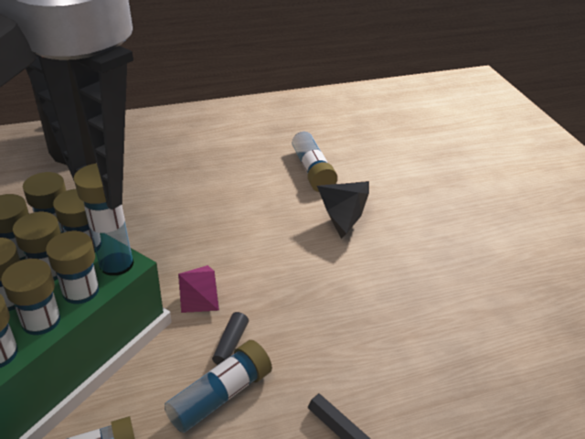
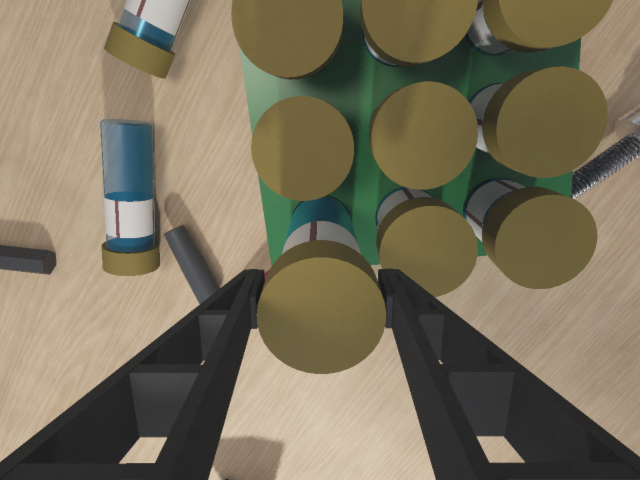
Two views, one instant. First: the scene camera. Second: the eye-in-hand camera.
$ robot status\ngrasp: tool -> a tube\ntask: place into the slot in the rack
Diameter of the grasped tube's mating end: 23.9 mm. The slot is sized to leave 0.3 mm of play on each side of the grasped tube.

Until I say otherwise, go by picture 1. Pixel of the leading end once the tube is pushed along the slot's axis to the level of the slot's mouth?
(116, 264)
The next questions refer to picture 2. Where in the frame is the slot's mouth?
(321, 225)
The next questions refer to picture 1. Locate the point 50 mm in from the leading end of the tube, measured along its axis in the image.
(103, 207)
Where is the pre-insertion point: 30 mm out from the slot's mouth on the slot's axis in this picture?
(110, 233)
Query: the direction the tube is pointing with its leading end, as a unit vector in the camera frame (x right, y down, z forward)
[-0.01, 0.79, 0.62]
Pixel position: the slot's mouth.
(116, 264)
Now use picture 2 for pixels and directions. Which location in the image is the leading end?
(321, 225)
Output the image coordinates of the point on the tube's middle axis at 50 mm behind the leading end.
(321, 273)
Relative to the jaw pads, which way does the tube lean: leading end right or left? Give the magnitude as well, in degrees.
0°
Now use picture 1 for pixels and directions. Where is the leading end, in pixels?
(116, 262)
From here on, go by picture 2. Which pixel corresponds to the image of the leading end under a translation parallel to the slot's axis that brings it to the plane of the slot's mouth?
(321, 224)
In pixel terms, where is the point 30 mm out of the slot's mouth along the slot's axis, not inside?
(317, 249)
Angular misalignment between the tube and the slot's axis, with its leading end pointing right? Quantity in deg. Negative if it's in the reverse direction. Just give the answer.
-2
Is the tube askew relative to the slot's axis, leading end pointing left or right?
left
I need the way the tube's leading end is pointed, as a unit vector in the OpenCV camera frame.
[0.00, -0.30, 0.95]
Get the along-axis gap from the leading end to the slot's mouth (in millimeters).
2 mm
